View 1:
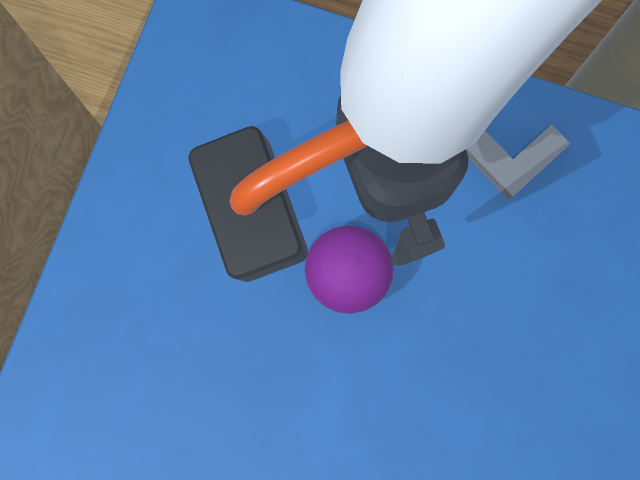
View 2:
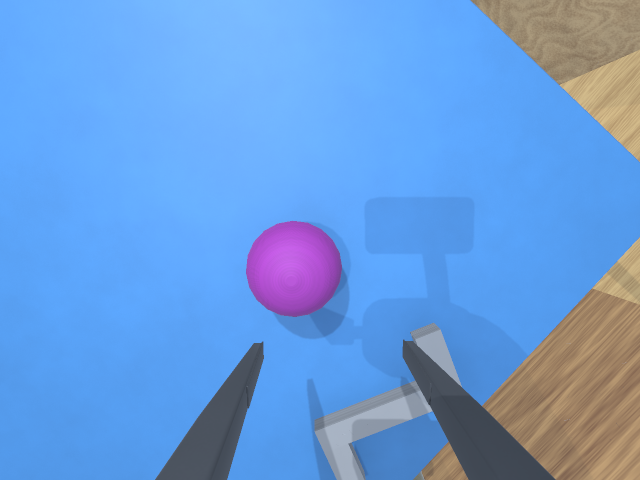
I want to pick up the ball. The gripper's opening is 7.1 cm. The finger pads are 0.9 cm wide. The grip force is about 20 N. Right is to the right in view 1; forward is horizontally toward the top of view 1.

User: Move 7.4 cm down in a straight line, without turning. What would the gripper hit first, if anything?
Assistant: The ball
